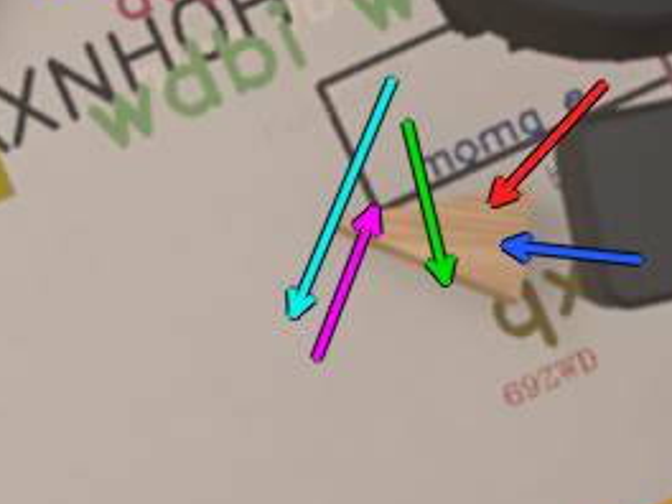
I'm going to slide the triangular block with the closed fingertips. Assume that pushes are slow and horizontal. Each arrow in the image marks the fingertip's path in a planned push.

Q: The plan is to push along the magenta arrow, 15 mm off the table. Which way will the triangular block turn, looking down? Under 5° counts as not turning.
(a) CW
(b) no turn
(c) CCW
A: a
